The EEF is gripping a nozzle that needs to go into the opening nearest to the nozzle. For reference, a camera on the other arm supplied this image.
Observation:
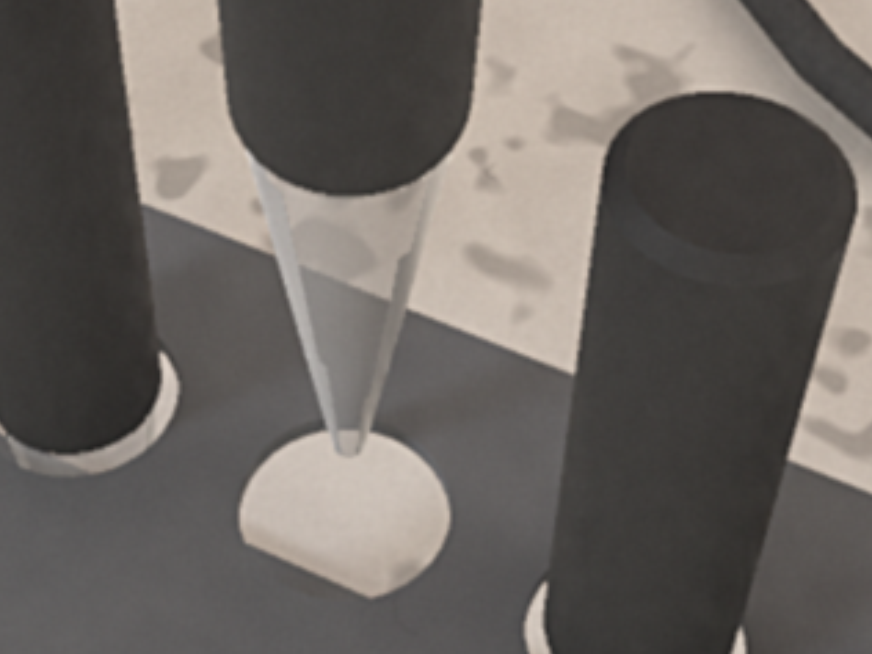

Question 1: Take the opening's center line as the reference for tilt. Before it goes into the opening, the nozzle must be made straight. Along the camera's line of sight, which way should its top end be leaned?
Away from the camera
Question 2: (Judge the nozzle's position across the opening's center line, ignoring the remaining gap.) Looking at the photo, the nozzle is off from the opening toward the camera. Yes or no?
No
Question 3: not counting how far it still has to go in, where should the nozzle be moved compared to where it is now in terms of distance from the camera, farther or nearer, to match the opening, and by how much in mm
nearer, 4.5 mm
